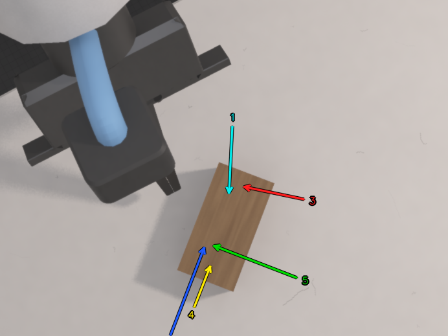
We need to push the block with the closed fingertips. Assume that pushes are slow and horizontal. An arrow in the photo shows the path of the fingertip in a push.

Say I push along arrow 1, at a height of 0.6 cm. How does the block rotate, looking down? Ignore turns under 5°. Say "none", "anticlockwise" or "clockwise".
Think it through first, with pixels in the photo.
The push goes from (232, 126) to (229, 192).
In the photo, it goes mostly down.
The center of mass is at (226, 227).
The push's line passes through the center of mass.
Pushing down, through the center of mass, slides it with almost no turn.
Answer: none
